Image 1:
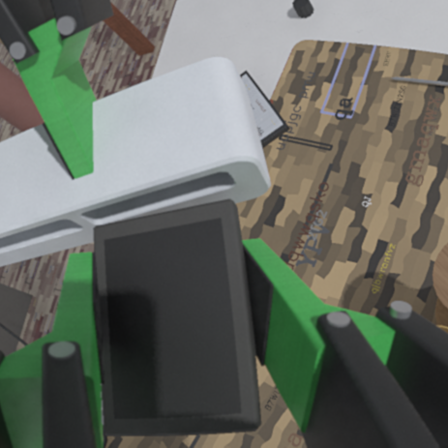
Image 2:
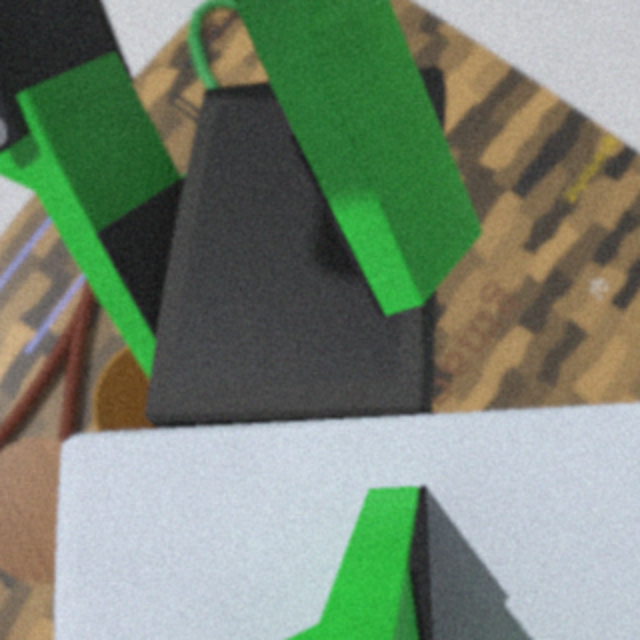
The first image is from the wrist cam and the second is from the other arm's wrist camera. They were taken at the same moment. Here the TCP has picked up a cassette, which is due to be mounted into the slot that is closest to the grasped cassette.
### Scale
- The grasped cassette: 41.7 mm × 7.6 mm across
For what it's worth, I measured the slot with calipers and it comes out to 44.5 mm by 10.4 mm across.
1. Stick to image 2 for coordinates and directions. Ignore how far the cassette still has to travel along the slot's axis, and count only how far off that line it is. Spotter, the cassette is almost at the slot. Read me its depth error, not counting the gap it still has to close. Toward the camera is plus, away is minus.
-4.0 mm
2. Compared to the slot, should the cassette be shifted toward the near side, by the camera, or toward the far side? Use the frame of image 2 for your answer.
Toward the near side, 4.0 mm.
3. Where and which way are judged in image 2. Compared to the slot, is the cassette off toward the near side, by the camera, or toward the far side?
Toward the far side, 4.0 mm.
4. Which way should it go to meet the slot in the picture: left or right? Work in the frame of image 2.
Left
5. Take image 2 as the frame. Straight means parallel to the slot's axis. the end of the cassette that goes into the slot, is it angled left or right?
left
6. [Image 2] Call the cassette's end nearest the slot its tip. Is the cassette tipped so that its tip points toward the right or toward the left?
Its tip points toward the left.
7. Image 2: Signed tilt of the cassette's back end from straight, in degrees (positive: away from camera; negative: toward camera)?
+3°
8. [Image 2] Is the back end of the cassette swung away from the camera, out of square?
Yes
